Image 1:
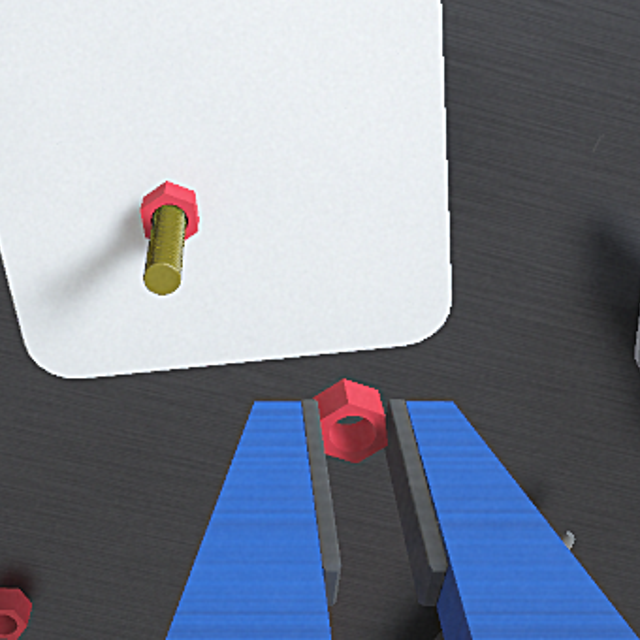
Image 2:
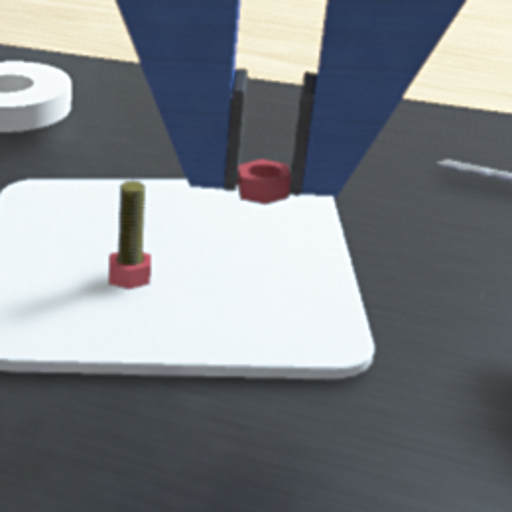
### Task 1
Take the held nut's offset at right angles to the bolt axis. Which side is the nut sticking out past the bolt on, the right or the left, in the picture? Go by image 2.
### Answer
right
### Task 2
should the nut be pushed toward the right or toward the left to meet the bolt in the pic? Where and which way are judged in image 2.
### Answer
toward the left
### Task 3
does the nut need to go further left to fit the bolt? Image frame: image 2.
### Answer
yes
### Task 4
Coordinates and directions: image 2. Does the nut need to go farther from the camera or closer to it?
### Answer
Farther from the camera, by 19.0 mm.
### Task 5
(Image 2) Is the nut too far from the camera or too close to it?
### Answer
Too close to the camera, by 19.0 mm.
